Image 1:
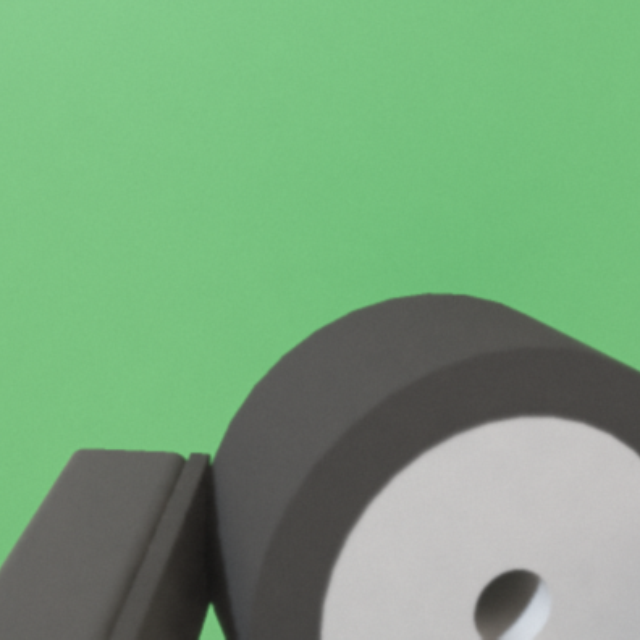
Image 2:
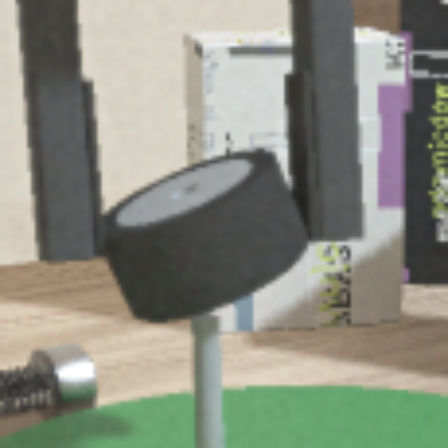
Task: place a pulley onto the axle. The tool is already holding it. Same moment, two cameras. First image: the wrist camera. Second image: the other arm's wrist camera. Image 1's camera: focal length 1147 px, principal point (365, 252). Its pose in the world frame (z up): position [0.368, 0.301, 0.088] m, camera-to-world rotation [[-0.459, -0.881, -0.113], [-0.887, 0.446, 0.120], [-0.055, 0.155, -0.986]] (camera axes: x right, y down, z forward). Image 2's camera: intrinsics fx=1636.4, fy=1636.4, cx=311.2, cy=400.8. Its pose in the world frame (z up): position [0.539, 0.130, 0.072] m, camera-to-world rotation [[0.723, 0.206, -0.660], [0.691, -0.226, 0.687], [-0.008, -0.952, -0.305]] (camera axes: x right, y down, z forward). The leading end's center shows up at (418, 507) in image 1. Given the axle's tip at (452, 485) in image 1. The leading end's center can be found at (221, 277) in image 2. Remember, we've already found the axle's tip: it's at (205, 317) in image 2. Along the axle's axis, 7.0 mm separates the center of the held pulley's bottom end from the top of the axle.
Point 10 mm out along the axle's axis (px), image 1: (455, 535)
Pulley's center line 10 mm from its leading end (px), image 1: (471, 565)
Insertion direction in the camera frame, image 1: [0.06, -0.16, 0.99]
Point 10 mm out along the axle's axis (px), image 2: (204, 260)
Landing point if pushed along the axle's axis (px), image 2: (222, 317)
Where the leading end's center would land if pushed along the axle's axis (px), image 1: (418, 475)
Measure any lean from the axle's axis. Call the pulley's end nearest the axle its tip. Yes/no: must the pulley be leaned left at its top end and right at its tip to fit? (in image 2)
no
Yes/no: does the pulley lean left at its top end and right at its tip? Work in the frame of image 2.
yes
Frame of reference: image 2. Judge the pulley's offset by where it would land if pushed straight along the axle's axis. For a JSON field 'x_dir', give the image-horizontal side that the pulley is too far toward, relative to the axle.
right
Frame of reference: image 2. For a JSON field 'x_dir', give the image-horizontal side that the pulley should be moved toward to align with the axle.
left
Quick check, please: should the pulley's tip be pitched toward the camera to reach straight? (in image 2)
Yes
